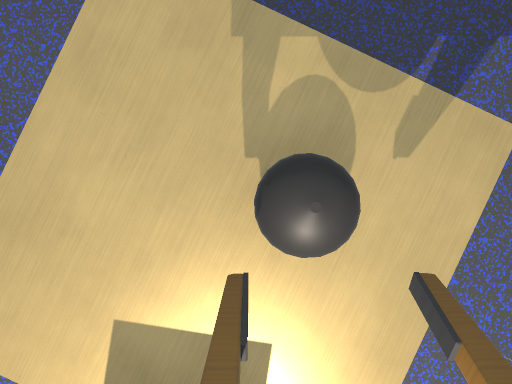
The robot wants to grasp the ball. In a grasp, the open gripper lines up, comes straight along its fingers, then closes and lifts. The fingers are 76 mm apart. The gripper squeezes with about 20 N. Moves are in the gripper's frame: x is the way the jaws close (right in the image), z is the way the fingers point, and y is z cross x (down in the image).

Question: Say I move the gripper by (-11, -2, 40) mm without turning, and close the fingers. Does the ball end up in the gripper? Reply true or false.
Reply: true

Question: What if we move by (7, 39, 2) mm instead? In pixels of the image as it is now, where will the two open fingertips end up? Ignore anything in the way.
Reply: (263, 332) and (406, 331)

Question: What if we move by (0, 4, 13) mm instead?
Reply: (249, 267) and (397, 267)
